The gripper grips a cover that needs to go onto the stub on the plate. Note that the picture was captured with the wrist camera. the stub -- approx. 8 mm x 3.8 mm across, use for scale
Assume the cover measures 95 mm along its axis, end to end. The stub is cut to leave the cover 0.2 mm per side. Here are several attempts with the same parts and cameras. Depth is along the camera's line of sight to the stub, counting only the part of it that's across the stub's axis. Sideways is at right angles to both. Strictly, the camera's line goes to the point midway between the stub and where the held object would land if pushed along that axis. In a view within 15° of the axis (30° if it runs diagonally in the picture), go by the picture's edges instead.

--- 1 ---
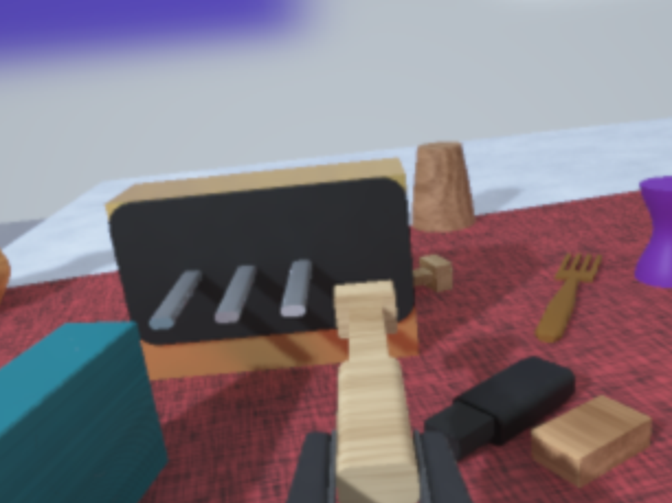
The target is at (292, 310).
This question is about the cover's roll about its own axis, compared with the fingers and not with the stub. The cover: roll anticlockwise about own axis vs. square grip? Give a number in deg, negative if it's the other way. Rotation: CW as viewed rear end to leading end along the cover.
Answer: 6

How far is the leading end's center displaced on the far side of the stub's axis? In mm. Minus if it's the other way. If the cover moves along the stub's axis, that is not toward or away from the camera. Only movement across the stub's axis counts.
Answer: -4.4

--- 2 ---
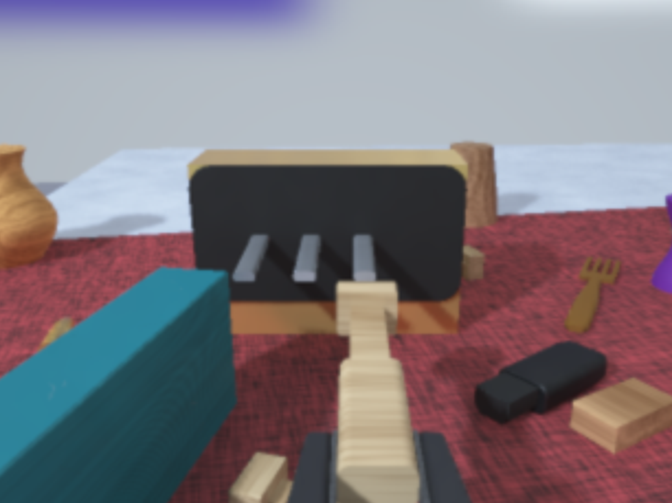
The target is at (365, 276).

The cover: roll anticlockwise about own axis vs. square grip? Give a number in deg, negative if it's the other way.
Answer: 0

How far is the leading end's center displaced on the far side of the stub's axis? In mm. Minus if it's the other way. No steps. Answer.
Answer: 0.0

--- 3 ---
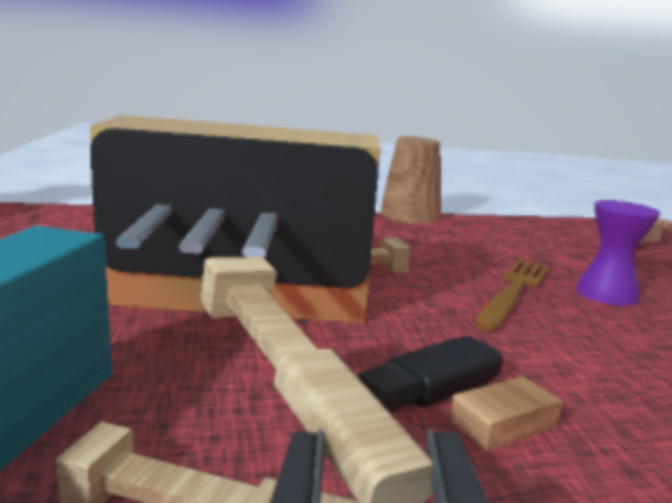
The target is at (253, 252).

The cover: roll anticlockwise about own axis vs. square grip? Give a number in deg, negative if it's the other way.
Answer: -13

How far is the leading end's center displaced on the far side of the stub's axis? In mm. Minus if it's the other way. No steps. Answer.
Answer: -0.2

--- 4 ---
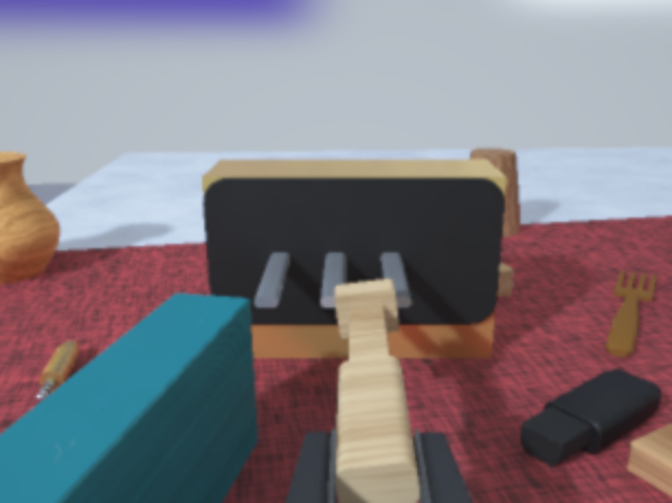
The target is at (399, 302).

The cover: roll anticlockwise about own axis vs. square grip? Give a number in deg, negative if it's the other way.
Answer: 8

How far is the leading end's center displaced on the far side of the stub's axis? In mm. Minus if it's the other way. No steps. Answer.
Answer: -2.0

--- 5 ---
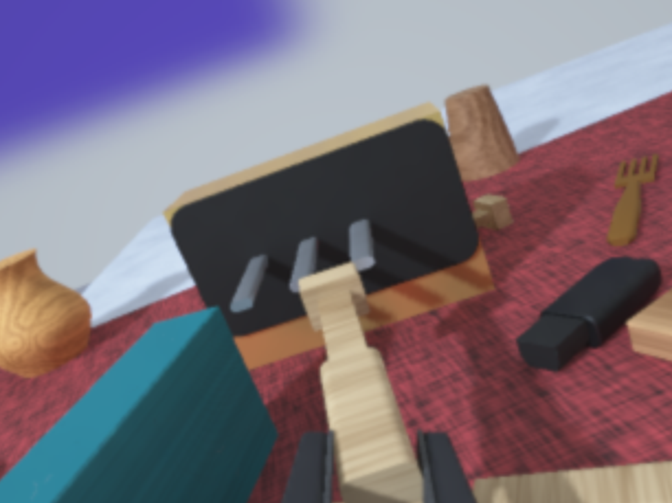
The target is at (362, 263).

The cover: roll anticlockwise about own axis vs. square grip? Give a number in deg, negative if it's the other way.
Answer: 17

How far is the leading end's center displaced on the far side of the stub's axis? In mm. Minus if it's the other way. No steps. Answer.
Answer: 5.9

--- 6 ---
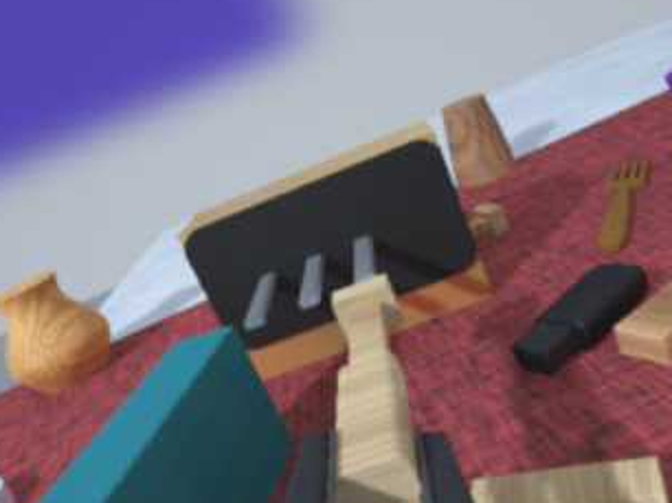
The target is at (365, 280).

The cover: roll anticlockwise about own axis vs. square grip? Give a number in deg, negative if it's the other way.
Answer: 22

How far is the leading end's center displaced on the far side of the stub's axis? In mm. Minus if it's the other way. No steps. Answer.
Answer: -0.1

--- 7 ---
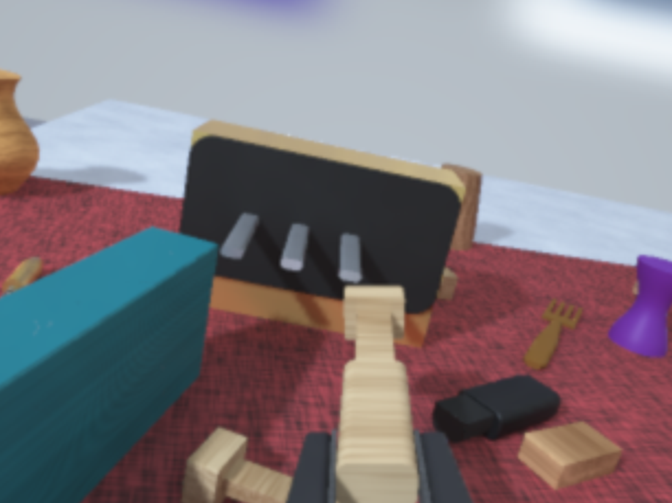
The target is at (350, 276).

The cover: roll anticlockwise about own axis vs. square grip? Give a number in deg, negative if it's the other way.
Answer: 0

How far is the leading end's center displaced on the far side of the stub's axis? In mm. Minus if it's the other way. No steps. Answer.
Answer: 1.3
